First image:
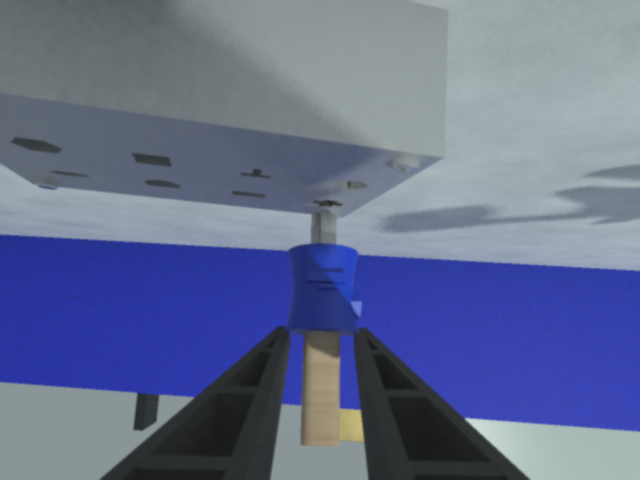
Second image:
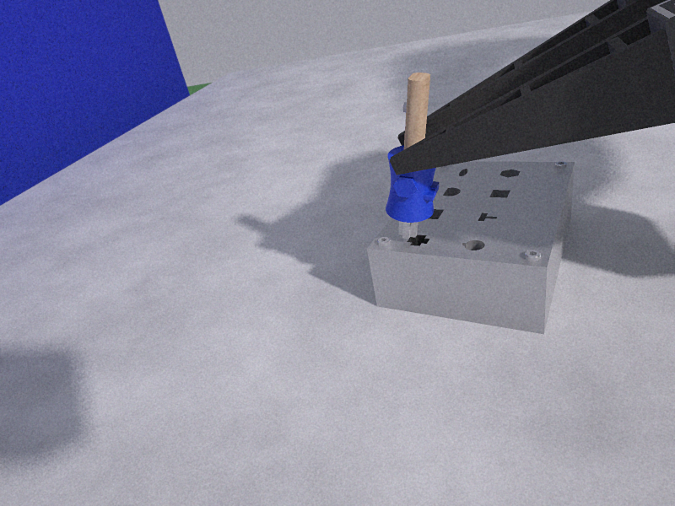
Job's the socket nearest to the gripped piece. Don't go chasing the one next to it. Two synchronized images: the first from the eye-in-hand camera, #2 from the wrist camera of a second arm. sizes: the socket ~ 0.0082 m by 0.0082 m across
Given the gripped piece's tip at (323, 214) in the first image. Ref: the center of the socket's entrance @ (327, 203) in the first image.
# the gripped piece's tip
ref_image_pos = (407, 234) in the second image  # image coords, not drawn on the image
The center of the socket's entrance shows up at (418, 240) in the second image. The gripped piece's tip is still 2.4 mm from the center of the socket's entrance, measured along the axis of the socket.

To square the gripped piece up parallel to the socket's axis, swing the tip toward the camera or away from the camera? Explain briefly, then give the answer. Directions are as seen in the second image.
If it were straight, the gripped piece would be seen about 61° from end-on
It's seen about 57° from end-on
Its back end leans 61 - 57 = 4° toward the camera, so its tip points away from the camera
Answer: toward
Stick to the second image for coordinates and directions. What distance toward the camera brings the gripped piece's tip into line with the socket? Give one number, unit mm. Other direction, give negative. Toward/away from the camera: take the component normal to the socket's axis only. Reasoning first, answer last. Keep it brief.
The second image: tip at (407, 234), socket at (418, 240)
The first image: tip at (323, 214), socket at (327, 203)
Let g be the gap along the axis, d the offset away from the second image's camera, and s the offset to the right in the second image
s ≈ -4.0 mm
In the second image it looks 2.9 mm out along the axis: 0.86 g + 0.5 d + 0.01 s = 2.9
In the first image it looks -1.0 mm across the axis (right is positive): -0.99 d - 0.17 s = -1.0
Solving: g = 2.4 mm, d = 1.7 mm
Answer: 1.7
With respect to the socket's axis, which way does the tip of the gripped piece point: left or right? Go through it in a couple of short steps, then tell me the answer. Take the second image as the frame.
Tip at (407, 234)
50 mm back along its center line: (416, 115)
If it were straight, that would be at (392, 114)
The difference has a component of 23.9 px right
At about 2.86 px/mm, that's 23.9 / 2.86 = 8.4 mm
Its back end leans asin(8.4 / 50) = 10° that way, so its tip points left
Answer: left
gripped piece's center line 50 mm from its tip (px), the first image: (320, 390)
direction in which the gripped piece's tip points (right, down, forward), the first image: [0.02, -0.95, 0.31]
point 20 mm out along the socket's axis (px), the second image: (413, 196)
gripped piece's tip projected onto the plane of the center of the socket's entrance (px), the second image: (408, 239)
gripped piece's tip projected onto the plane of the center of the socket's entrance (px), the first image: (324, 206)
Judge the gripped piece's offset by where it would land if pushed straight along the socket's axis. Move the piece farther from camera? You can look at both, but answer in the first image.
No
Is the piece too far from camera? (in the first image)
Yes
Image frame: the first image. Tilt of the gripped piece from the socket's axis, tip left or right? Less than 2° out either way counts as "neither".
left
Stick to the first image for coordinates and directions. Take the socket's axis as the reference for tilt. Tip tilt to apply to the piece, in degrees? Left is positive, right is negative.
-2°
